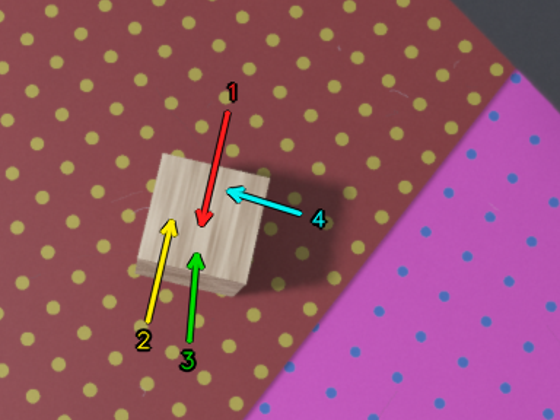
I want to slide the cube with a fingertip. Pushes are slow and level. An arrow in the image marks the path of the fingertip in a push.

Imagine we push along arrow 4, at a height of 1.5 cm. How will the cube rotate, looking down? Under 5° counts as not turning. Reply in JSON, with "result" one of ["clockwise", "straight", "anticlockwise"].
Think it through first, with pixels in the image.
The push goes from (299, 213) to (229, 191).
In the image, it goes mostly left.
The center of mass is at (199, 228).
The push's line passes above the center of mass.
Pushing left, above the center of mass, turns it counterclockwise.
Answer: {"result": "anticlockwise"}
